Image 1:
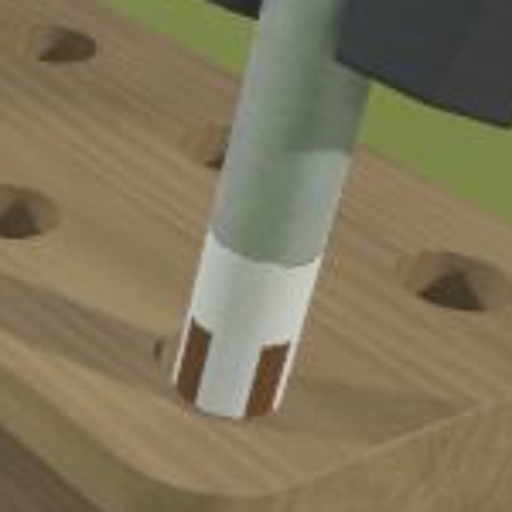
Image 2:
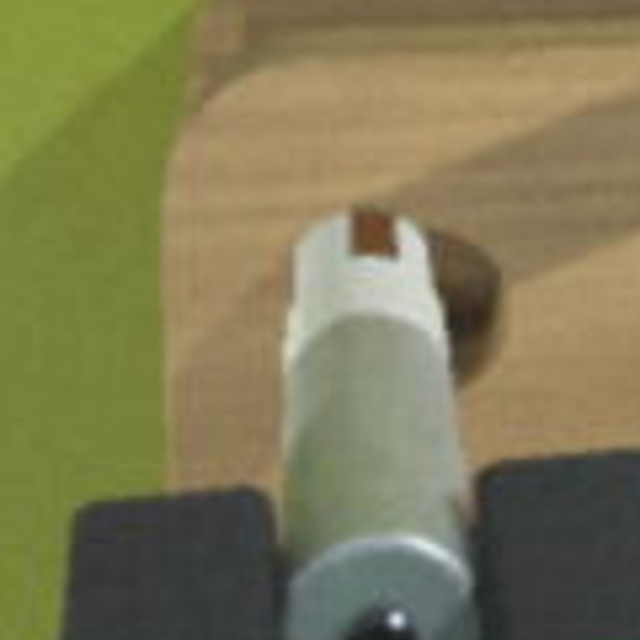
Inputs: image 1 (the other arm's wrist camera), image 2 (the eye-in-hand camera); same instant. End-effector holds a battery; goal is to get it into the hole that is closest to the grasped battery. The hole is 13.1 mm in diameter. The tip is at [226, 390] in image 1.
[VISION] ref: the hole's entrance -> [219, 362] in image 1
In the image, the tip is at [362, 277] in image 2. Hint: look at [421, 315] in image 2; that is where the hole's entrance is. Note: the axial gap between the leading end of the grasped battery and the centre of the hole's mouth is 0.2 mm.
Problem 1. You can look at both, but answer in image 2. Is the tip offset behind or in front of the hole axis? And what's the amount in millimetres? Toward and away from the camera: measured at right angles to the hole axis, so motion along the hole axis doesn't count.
3 mm in front

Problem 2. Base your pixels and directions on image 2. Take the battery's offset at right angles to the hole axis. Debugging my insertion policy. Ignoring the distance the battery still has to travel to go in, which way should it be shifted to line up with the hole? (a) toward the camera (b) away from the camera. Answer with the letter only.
b
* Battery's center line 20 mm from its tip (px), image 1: [273, 209]
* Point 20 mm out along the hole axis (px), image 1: [263, 184]
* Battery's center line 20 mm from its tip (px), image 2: [369, 410]
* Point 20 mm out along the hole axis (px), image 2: [437, 451]
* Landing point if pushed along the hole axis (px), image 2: [362, 276]
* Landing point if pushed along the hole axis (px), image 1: [225, 391]

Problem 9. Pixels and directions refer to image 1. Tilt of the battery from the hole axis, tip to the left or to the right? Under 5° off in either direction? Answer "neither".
neither
